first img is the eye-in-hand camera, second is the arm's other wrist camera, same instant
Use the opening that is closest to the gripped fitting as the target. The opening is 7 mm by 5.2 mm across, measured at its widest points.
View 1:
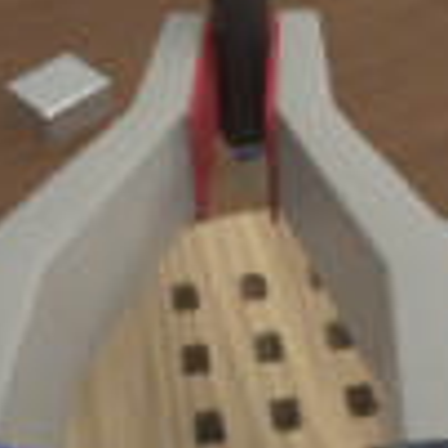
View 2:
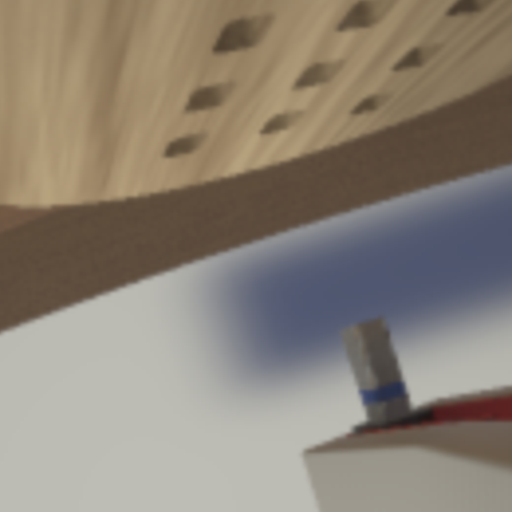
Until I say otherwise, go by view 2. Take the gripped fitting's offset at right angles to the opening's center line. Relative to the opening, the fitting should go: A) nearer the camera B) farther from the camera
B

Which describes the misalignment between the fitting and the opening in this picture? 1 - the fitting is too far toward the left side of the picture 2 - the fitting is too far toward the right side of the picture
2

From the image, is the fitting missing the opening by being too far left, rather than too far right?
No
